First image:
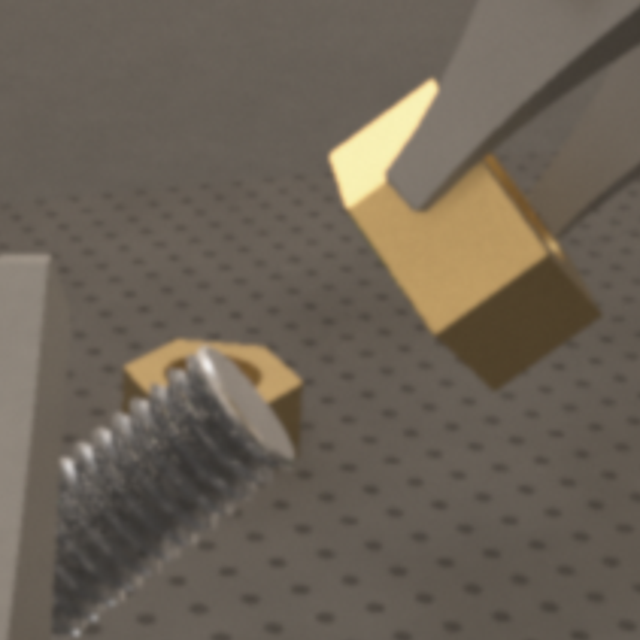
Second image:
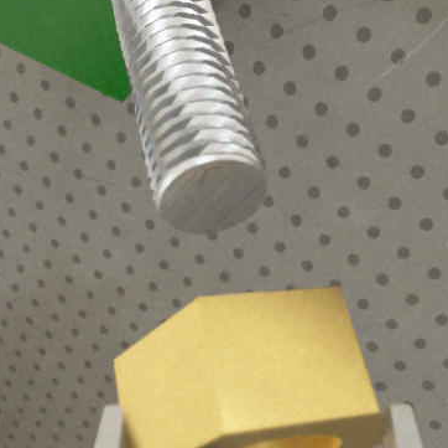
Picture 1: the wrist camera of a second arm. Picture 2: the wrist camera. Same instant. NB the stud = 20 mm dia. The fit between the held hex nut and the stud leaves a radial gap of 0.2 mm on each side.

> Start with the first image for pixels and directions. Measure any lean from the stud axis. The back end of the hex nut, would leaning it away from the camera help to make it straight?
Yes
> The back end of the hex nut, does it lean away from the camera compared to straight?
No
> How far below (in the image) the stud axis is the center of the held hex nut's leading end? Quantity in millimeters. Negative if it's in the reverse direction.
-0.3
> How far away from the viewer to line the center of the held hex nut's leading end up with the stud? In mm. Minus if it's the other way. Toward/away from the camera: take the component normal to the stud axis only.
+1.7
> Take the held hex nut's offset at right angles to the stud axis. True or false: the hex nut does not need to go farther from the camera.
False
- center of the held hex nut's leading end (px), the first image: (409, 272)
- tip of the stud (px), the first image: (250, 402)
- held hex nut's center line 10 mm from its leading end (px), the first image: (472, 227)
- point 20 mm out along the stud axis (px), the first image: (369, 307)
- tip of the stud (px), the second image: (213, 199)
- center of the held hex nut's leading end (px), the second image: (241, 345)
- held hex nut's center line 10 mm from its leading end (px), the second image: (255, 410)
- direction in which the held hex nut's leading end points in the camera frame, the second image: [-0.19, -0.89, 0.41]
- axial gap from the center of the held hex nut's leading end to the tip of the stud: 27.1 mm
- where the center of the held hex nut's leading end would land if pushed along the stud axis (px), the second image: (203, 202)
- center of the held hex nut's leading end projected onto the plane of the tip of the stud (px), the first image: (247, 401)
